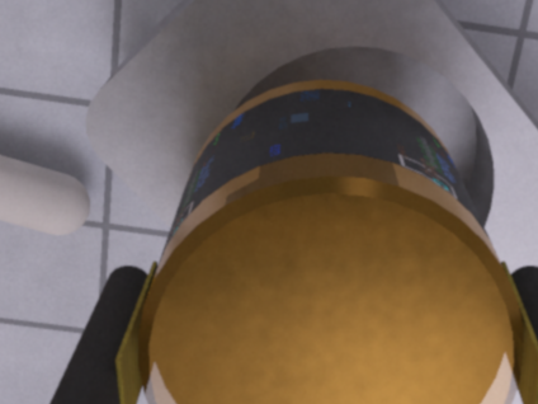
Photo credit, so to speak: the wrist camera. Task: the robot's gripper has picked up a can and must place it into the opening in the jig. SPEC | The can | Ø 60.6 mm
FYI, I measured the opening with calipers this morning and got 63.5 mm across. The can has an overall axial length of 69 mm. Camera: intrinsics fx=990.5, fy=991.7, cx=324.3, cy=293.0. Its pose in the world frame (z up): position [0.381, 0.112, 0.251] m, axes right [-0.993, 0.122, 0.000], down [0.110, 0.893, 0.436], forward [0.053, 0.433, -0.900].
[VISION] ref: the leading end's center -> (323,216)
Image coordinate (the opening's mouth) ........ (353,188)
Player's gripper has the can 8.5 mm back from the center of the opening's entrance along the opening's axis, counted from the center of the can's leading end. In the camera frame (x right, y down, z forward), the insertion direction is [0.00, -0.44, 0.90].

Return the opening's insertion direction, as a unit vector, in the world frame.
[0.00, 0.00, -1.00]
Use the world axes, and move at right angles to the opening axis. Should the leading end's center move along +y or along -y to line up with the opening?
-y
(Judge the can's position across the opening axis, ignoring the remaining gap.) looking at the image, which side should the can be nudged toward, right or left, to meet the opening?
right
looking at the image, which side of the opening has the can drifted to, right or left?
left
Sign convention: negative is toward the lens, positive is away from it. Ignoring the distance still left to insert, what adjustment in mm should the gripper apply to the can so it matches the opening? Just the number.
-3.1
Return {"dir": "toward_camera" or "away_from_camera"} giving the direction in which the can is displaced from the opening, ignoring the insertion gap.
{"dir": "away_from_camera"}
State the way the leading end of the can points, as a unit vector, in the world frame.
[0.02, 0.03, -1.00]
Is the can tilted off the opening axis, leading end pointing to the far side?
yes
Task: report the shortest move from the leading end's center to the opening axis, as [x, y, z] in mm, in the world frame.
[-7.0, -2.5, 0.0]
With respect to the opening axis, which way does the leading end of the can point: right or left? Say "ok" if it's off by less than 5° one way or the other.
ok
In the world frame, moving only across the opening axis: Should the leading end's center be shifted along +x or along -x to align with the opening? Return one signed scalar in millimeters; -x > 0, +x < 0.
7.0
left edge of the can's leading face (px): (194,222)
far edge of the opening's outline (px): (356,313)
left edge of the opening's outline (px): (213,193)
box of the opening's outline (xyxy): [213, 46, 494, 313]
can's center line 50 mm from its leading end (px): (329,314)
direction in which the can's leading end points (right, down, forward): [-0.02, -0.41, 0.91]
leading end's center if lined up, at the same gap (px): (354,201)
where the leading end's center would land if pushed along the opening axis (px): (323,202)
